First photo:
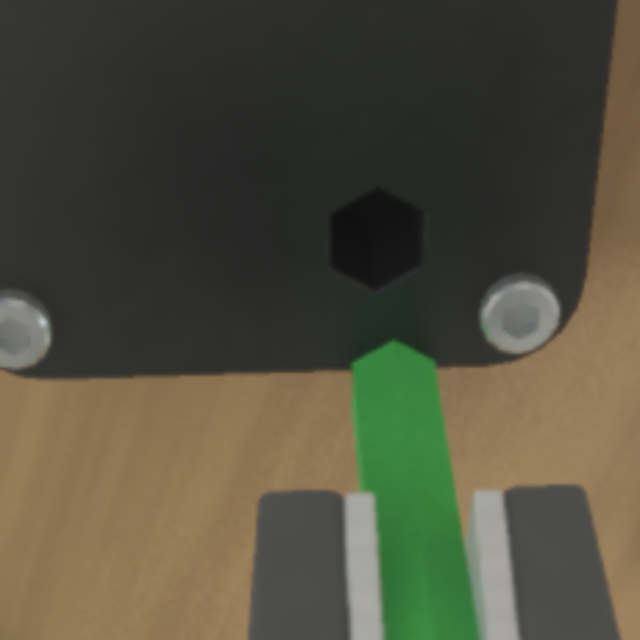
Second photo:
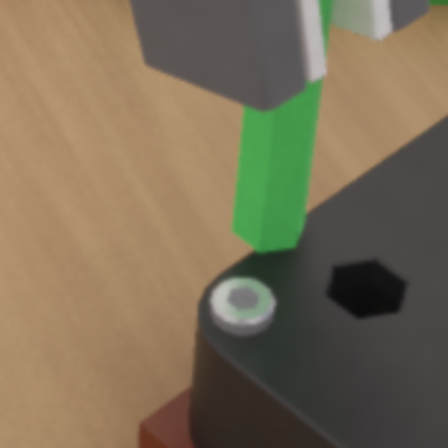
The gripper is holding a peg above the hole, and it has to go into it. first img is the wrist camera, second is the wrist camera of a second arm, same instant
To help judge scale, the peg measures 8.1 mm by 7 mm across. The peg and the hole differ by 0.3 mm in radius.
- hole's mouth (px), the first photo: [376, 241]
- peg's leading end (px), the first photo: [392, 381]
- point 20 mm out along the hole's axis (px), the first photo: [392, 366]
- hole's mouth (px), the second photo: [366, 287]
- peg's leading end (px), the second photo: [267, 228]
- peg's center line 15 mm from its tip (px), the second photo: [279, 124]
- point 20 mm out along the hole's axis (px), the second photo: [389, 146]
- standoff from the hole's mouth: 0.2 mm
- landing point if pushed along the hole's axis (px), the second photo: [267, 229]
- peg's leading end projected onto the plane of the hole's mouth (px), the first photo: [392, 380]
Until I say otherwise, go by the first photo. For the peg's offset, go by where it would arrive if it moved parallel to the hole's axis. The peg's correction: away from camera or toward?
Toward the camera.
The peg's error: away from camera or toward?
Away from the camera.
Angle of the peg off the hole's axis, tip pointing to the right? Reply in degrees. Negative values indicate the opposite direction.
0.0
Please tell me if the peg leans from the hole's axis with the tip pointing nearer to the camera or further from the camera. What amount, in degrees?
0.0 deg
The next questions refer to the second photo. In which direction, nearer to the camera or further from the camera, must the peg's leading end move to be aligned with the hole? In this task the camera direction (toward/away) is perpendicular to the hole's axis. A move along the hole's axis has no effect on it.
nearer
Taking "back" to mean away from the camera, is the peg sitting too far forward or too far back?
too far back
